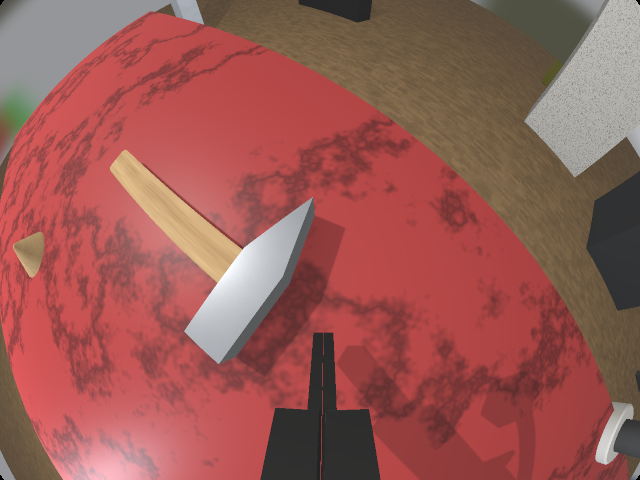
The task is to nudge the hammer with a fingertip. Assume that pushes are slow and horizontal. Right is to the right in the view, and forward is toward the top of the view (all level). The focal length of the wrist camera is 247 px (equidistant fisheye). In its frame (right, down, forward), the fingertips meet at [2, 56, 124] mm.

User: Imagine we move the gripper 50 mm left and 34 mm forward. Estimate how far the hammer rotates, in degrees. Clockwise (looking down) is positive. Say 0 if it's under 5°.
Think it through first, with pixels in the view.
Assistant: The push goes from [323, 344] to [235, 280].
In the view, it goes mostly left.
The center of mass is at [239, 280]. Projected to the push's height, it's at [235, 278].
The push's line passes through the center of mass.
Pushing left, through the center of mass, slides it with almost no turn.
Answer: 0

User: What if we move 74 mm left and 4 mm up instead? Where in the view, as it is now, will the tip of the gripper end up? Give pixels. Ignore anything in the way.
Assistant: [194, 336]

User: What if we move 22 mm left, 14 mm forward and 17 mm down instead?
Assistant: [286, 318]

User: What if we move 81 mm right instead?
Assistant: [459, 333]

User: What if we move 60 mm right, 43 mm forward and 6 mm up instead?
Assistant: [427, 263]

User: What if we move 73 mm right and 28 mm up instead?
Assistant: [473, 338]
